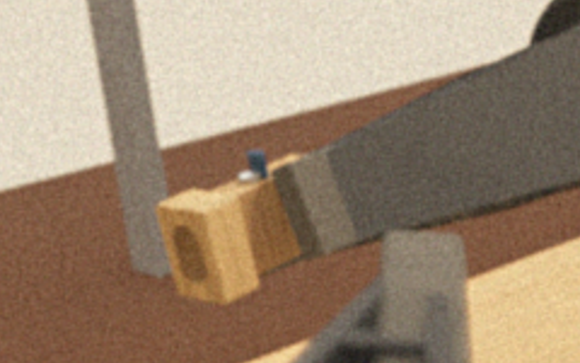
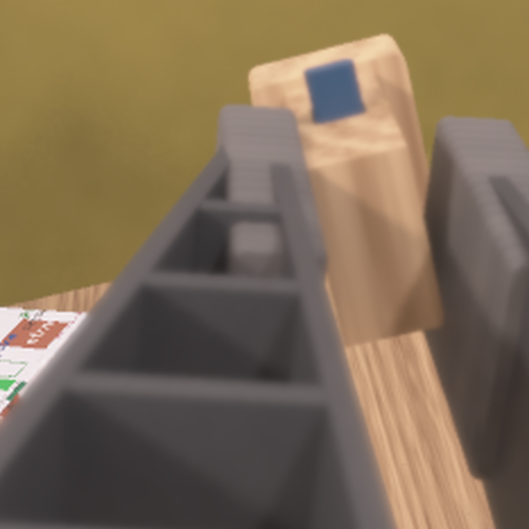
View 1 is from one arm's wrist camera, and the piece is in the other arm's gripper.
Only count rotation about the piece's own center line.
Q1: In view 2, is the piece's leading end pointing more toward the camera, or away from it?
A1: Away
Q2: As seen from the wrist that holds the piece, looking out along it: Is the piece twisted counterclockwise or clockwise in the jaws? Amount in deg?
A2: Counterclockwise, 18°
